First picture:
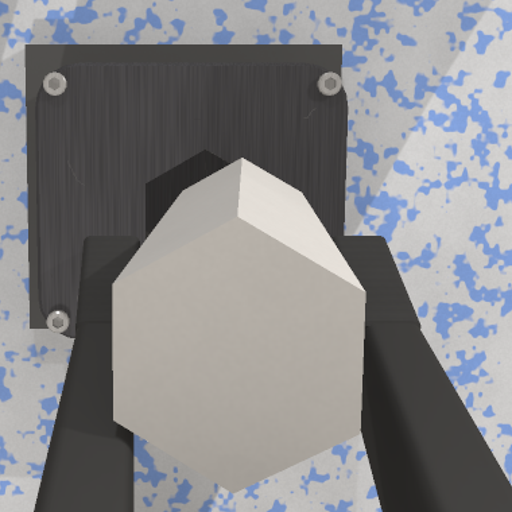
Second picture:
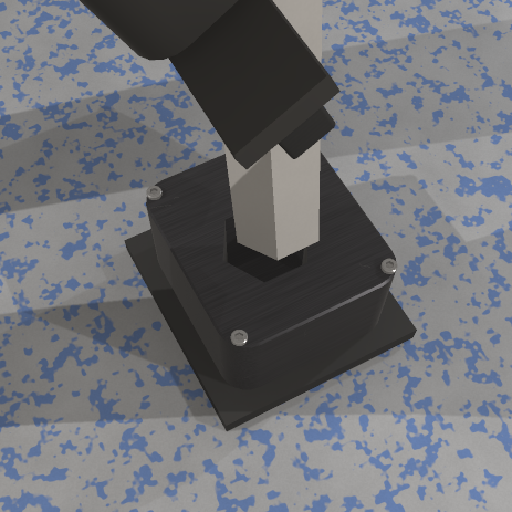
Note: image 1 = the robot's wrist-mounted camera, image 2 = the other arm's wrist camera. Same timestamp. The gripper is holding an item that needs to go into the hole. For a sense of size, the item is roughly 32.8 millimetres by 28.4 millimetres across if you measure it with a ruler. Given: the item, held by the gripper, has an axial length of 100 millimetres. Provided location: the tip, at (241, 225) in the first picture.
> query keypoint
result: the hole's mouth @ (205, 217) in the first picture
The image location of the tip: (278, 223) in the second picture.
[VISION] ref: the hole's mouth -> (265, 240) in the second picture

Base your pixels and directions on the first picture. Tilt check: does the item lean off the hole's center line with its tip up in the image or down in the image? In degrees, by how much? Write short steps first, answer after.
Tip at (241, 225)
50 mm back along its center line: (239, 268)
If it were straight, that would be at (277, 265)
The difference has a component of 2.9 px down in the image
At about 5.55 px/mm, that's 2.9 / 5.55 = 0.5 mm
Its back end leans asin(0.5 / 50) = 1° that way, so its tip points up in the image
=> 1° up
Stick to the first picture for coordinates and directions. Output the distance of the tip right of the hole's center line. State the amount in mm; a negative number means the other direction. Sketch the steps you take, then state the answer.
Tip at (241, 225), hole at (205, 217)
Gap along the axis ≈ 19.4 mm
Pushed straight in, it lands at (231, 214)
Its miss has a component of 26.4 px right
Scale that way ≈ 3.75 px/mm
Offset = 26.4 / 3.75 = 7.0 mm
=> 7.0
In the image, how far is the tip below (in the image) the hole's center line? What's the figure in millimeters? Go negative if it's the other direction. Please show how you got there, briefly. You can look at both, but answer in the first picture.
Tip at (241, 225), hole at (205, 217)
Gap along the axis ≈ 19.4 mm
Pushed straight in, it lands at (231, 214)
Its miss has a component of 3.0 px up in the image
Scale that way ≈ 3.71 px/mm
Offset = 3.0 / 3.71 = 0.8 mm
=> -0.8
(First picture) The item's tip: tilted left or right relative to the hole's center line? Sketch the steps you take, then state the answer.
Tip at (241, 225)
50 mm back along its center line: (239, 268)
If it were straight, that would be at (277, 265)
The difference has a component of 38.3 px left
At about 5.64 px/mm, that's 38.3 / 5.64 = 6.8 mm
Its back end leans asin(6.8 / 50) = 8° that way, so its tip points right
=> Right
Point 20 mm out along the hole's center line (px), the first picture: (212, 228)
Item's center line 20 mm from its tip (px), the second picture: (275, 182)
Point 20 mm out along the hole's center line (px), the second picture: (266, 209)
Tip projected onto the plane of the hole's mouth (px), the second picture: (276, 253)
